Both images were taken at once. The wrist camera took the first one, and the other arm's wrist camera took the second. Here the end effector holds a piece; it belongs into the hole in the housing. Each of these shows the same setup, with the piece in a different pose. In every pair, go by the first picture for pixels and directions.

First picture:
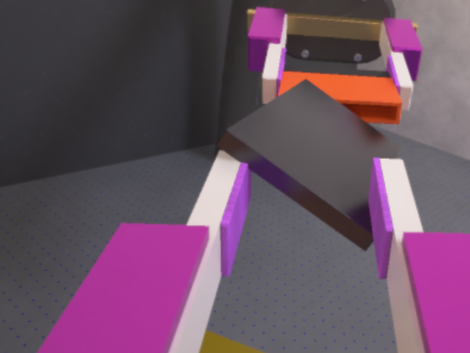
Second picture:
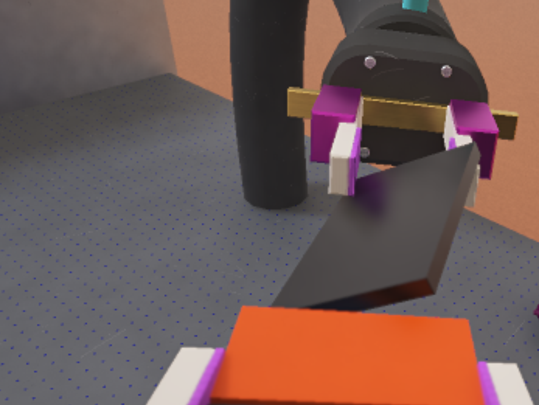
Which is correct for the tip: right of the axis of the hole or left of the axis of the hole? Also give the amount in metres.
right, 0.0033 m

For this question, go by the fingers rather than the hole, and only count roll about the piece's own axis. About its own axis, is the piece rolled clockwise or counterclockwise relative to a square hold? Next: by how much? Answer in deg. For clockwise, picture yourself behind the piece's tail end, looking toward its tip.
clockwise, 30°

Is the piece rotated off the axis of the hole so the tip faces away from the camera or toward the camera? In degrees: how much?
away, 11°

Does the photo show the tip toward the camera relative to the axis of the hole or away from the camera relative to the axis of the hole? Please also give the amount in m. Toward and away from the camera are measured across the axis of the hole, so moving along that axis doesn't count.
toward, 0.0002 m
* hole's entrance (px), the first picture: [340, 110]

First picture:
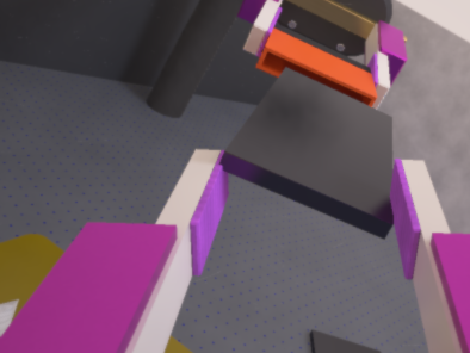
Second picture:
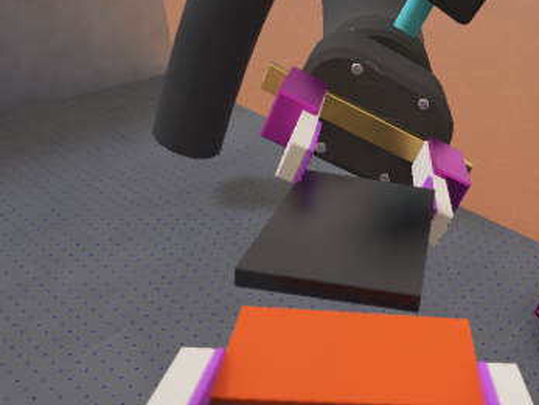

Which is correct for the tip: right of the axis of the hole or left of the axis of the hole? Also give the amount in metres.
right, 0.0083 m

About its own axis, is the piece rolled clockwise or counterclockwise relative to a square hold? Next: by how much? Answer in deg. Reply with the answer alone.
clockwise, 20°

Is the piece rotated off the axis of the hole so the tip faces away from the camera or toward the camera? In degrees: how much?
away, 2°

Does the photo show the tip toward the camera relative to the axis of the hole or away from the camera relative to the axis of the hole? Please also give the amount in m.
away, 0.0015 m
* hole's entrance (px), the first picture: [317, 82]
